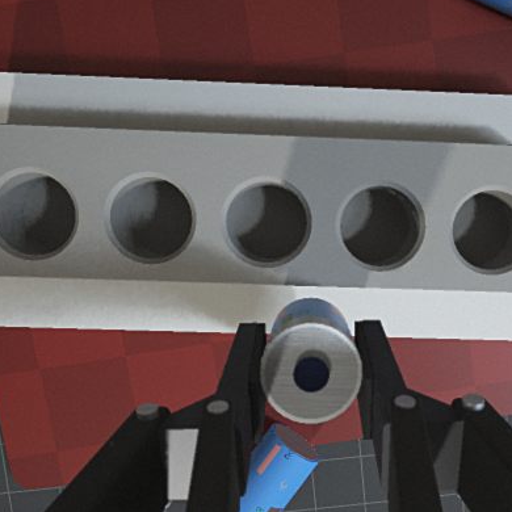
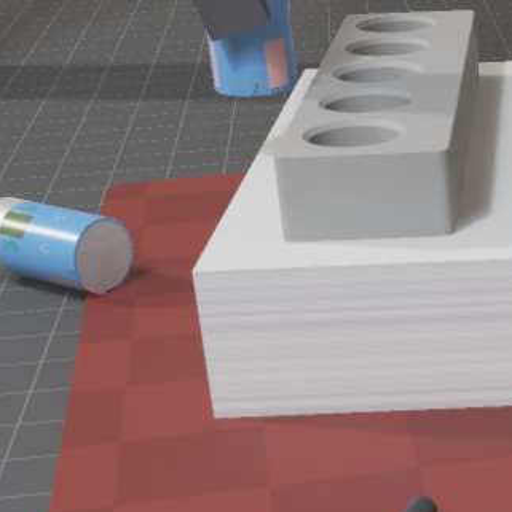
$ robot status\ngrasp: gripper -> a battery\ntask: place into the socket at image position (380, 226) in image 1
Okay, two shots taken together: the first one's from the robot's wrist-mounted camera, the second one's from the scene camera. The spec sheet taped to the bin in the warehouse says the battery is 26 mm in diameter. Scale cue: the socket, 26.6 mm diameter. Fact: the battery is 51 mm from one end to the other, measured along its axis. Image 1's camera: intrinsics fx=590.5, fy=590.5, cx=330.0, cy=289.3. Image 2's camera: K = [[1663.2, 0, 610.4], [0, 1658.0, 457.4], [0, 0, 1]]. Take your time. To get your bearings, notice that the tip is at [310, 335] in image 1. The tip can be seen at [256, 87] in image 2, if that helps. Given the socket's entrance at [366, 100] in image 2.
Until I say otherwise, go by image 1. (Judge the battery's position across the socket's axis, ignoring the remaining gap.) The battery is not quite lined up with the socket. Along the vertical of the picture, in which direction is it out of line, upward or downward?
Downward
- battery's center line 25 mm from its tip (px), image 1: [310, 352]
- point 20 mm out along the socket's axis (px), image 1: [388, 226]
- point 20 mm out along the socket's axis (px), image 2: [360, 34]
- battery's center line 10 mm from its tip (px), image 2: [252, 55]
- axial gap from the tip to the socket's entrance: 0.02 cm
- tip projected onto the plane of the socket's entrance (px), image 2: [256, 87]
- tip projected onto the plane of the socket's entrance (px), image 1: [310, 335]
